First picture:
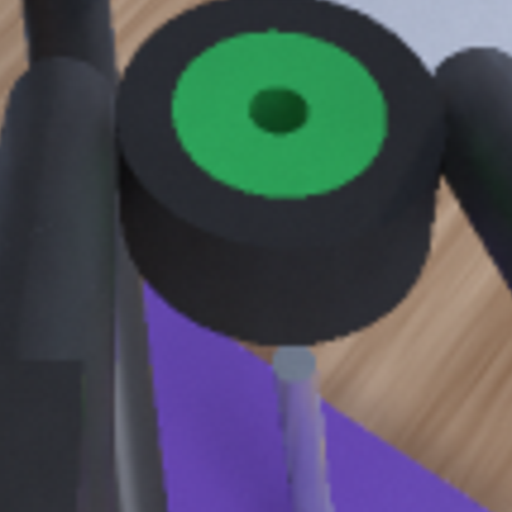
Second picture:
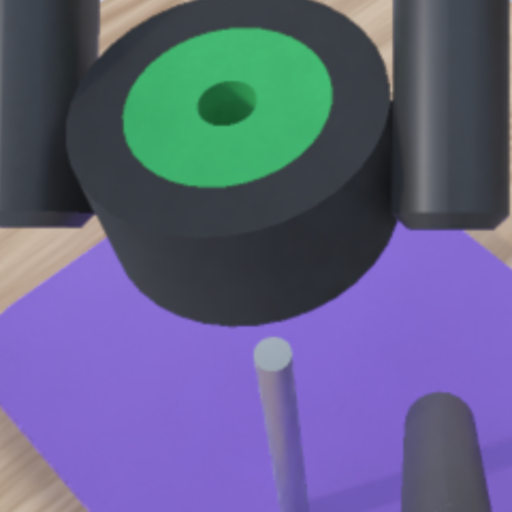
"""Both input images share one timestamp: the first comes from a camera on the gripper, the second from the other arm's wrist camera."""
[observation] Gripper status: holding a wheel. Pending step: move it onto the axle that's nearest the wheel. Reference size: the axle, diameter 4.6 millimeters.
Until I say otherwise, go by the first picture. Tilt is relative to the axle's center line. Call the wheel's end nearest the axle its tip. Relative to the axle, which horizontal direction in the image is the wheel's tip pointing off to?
Left
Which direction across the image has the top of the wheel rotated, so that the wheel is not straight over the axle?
Right
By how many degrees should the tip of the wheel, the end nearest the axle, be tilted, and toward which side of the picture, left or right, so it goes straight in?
6° to the right
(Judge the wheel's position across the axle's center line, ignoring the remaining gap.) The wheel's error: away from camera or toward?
Toward the camera.
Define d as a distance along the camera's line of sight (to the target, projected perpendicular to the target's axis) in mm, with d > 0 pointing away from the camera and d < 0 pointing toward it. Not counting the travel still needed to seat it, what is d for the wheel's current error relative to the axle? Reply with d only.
-1.6
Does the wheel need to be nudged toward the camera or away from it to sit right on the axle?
Away from it
